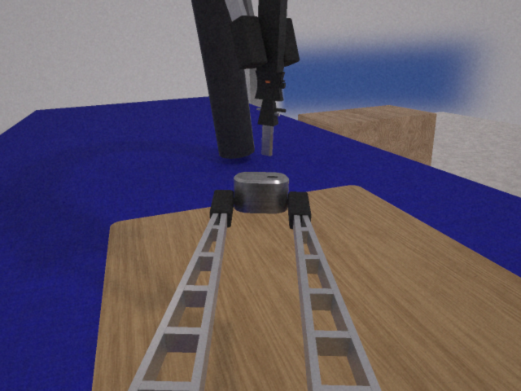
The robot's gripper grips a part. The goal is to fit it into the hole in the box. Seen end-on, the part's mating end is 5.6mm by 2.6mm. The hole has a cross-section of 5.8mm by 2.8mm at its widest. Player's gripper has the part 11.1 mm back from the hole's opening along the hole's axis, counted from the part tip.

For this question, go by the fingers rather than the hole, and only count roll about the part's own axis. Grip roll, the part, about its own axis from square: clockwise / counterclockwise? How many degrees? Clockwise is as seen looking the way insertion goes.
Can't tell exactly from this view: somewhere between 16° counterclockwise and 58° counterclockwise. A closer look or another angle would help.
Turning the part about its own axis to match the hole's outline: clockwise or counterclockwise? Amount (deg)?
Can't tell exactly from this view: probably between 3° clockwise and 39° counterclockwise. A closer look or another angle would help.
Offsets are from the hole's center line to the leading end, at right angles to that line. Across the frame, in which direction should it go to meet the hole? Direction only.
right
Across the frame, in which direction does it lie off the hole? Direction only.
left
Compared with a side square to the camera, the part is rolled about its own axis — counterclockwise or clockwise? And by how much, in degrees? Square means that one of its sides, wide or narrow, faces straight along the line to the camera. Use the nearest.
Unclear from this view: probably between 31° clockwise and 11° counterclockwise. A closer look or another angle would help.
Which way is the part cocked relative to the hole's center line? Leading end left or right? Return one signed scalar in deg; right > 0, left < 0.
-1
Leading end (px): (266, 154)
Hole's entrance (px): (272, 176)
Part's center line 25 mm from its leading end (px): (268, 102)
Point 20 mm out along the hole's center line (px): (273, 137)
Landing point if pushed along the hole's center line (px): (266, 176)
